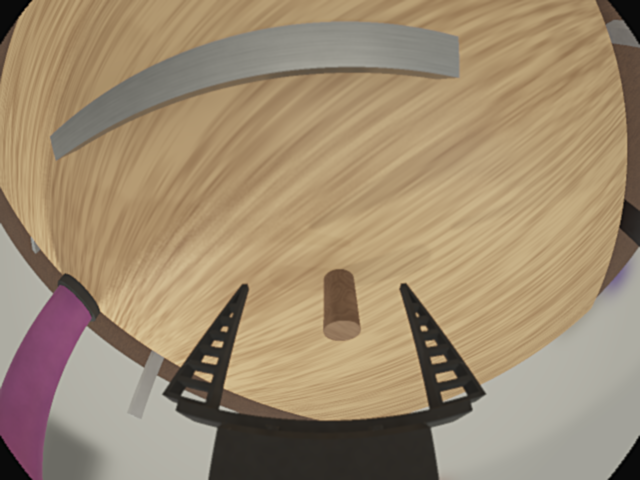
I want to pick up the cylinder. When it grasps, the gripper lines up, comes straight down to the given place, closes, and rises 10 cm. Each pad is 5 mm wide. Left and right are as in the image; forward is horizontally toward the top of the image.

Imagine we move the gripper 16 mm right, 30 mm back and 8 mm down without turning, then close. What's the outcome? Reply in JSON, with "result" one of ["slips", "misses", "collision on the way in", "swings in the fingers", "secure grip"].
{"result": "secure grip"}
